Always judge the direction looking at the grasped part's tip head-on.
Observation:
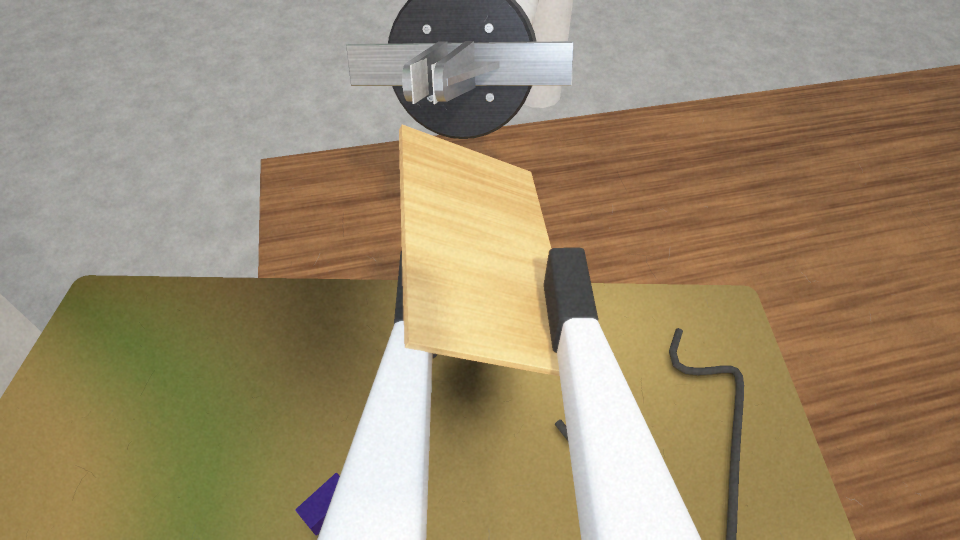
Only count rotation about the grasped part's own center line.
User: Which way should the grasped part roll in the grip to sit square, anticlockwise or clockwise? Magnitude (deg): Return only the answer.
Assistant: clockwise, 28°
